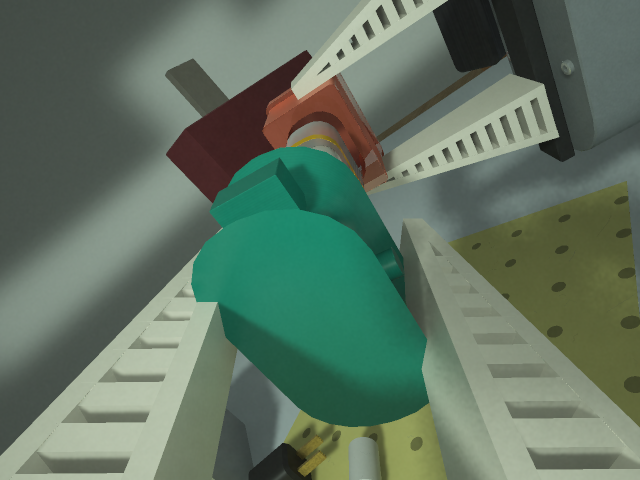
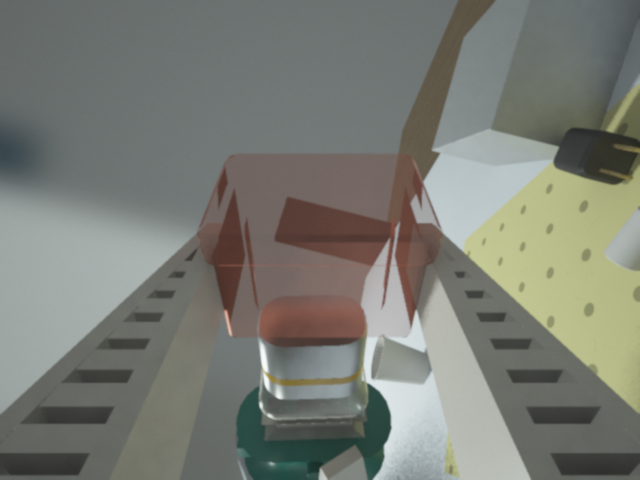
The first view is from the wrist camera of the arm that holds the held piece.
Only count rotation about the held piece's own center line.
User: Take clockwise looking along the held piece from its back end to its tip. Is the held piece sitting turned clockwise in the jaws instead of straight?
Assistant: No
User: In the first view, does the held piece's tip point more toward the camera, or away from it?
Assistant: Away
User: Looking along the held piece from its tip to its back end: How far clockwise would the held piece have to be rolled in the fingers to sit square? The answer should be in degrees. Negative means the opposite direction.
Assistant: -29
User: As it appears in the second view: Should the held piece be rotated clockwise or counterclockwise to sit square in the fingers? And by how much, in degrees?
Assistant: 29° counterclockwise
